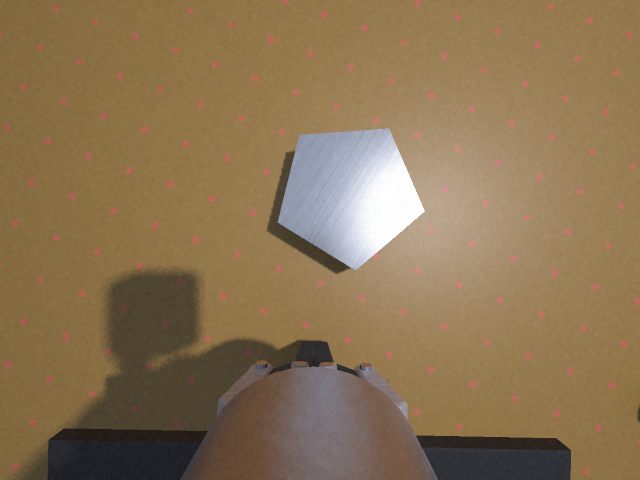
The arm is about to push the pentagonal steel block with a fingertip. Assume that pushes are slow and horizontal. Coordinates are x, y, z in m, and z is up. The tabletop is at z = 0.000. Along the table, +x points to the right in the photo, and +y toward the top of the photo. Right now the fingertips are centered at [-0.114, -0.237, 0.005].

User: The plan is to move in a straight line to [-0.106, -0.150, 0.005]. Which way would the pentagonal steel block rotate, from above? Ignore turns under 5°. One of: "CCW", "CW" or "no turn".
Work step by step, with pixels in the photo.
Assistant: The push goes from [313, 360] to [329, 189].
In the photo, it goes mostly up.
The center of mass is at [347, 196].
The push's line passes left of the center of mass.
Pushing up, left of the center of mass, turns it clockwise.
Answer: CW
